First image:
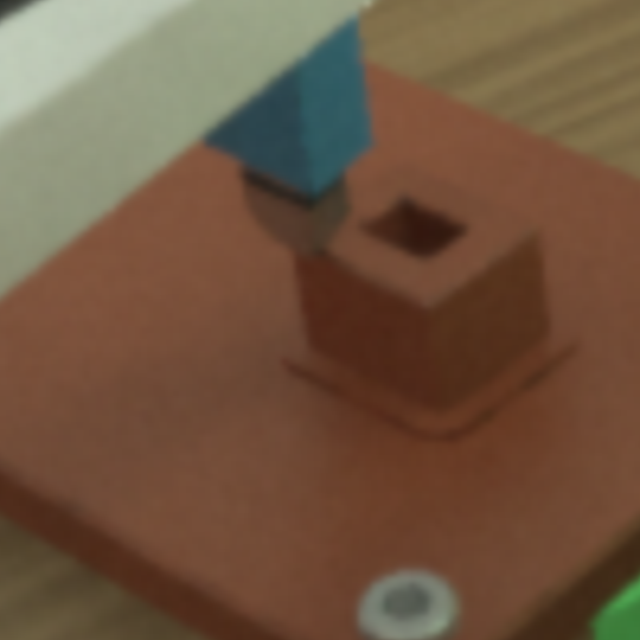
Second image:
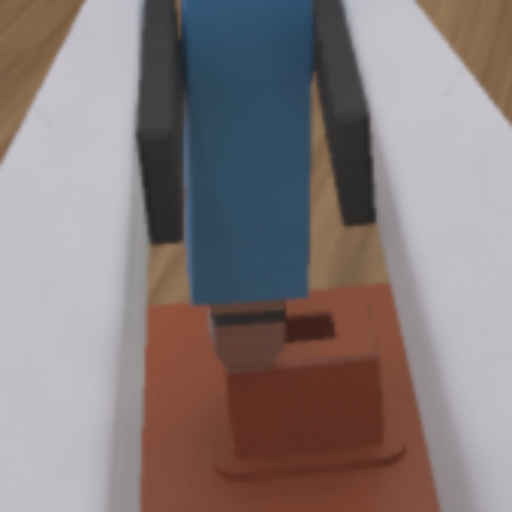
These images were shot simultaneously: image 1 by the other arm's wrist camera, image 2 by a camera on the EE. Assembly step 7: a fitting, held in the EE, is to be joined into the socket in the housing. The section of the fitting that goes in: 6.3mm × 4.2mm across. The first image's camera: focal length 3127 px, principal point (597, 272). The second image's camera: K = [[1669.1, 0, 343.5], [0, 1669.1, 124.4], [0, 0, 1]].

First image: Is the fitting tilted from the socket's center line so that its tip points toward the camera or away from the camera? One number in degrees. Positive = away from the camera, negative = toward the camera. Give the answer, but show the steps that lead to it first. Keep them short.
If it were straight, the fitting would be seen about 55° from end-on
It's seen about 49° from end-on
Its back end leans 55 - 49 = 6° toward the camera, so its tip points away from the camera
So: 6
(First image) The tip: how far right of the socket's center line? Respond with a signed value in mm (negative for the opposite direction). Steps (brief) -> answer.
Tip at (303, 241), socket at (413, 227)
Gap along the axis ≈ 0.3 mm
Pushed straight in, it lands at (304, 245)
Its miss has a component of 110.9 px left
Scale that way ≈ 14.27 px/mm
Offset = 110.9 / 14.27 = 7.8 mm
So: -7.8
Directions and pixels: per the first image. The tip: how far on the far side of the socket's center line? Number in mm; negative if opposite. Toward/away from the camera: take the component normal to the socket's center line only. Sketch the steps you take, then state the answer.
The first image: tip at (303, 241), socket at (413, 227)
The second image: tip at (247, 364), socket at (298, 327)
Let g be the gap along the axis, d the offset away from the first image's camera, and s the offset to the right in the first image
s ≈ -7.8 mm
In the first image it looks 0.1 mm out along the axis: 0.82 g + 0.58 d + 0.01 s = 0.1
In the second image it looks -4.8 mm across the axis (right is positive): -0.77 d + 0.64 s = -4.8
Solving: g = 0.4 mm, d = -0.2 mm
So: -0.2
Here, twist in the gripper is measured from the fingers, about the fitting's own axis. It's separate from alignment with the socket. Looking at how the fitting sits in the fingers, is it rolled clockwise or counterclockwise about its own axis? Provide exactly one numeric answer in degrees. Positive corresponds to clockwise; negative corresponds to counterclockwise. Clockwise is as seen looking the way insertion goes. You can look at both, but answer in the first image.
-4
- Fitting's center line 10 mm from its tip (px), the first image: (286, 130)
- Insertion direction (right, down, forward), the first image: [0.08, 0.80, 0.59]
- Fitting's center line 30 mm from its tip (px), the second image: (246, 60)
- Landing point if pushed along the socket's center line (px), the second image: (247, 368)
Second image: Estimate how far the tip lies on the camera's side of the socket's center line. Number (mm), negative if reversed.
6.0
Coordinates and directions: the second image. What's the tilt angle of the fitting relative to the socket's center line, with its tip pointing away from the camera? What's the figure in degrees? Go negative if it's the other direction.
3
